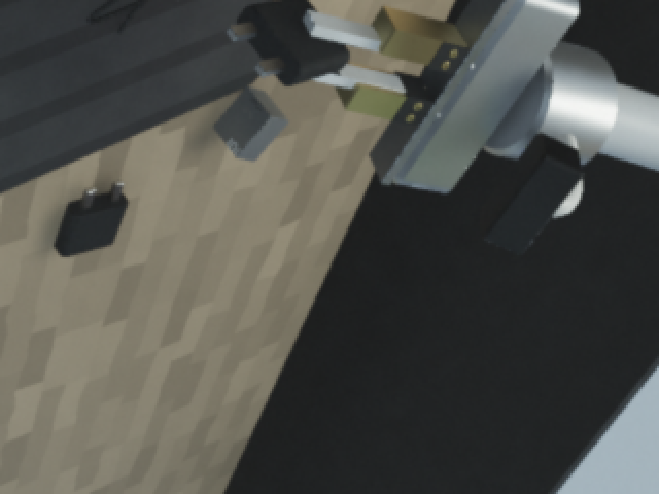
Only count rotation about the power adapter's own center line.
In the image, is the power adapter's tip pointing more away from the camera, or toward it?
Toward
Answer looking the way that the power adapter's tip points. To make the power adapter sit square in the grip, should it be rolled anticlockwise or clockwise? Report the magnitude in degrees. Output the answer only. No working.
9.4° clockwise
